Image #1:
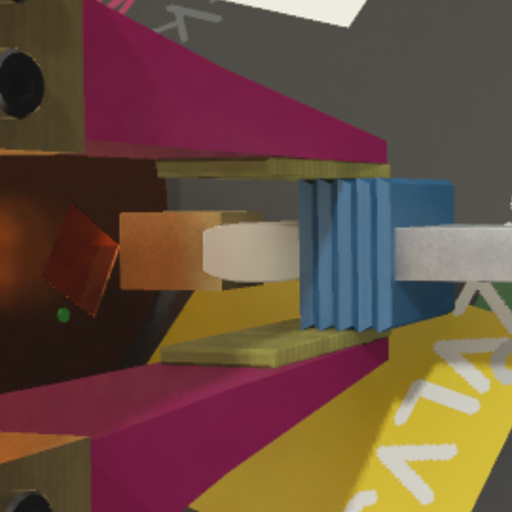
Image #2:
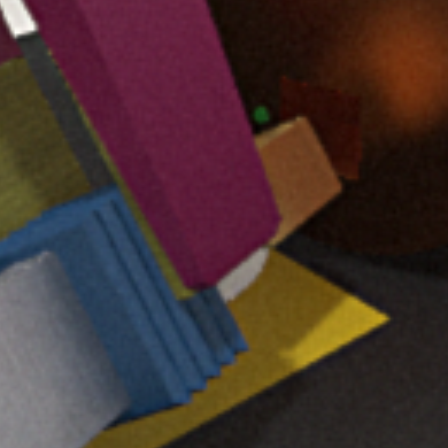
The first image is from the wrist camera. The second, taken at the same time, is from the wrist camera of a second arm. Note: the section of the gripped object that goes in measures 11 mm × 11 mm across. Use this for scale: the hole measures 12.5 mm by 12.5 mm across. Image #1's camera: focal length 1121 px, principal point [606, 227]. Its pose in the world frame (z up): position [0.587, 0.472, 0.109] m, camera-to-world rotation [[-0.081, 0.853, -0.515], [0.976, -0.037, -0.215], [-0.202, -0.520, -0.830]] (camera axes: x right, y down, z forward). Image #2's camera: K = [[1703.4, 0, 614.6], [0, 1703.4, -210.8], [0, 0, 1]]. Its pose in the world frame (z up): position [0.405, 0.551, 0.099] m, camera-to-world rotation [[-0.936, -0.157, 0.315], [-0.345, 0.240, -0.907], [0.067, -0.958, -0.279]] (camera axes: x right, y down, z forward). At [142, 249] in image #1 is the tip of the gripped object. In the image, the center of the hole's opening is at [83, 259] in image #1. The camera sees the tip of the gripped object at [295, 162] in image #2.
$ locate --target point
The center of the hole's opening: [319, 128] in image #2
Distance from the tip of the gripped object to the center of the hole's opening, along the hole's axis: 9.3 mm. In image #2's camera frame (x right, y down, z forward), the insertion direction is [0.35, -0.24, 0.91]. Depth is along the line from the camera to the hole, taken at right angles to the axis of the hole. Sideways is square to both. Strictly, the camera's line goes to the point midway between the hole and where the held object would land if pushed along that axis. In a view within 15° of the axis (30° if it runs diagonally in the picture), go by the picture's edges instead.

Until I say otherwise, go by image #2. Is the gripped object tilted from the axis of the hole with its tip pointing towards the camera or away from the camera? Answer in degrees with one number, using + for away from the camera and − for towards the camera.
-2
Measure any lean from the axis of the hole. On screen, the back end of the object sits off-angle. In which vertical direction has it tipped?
Up
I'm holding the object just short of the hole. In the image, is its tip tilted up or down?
Down
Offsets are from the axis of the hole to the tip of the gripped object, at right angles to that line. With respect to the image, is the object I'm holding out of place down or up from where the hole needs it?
down
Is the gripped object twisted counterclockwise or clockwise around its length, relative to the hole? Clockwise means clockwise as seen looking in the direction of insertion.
Counterclockwise
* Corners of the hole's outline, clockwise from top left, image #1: [71, 201], [119, 245], [94, 316], [42, 276]
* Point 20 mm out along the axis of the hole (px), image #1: [203, 255]
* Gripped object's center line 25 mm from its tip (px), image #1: [295, 250]
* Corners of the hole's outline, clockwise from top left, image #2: [280, 78], [359, 97], [357, 178], [279, 158]
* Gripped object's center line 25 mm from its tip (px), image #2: [181, 250]
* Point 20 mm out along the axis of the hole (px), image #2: [241, 193]
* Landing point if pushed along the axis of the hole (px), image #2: [329, 133]
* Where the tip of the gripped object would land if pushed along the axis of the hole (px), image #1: [88, 251]
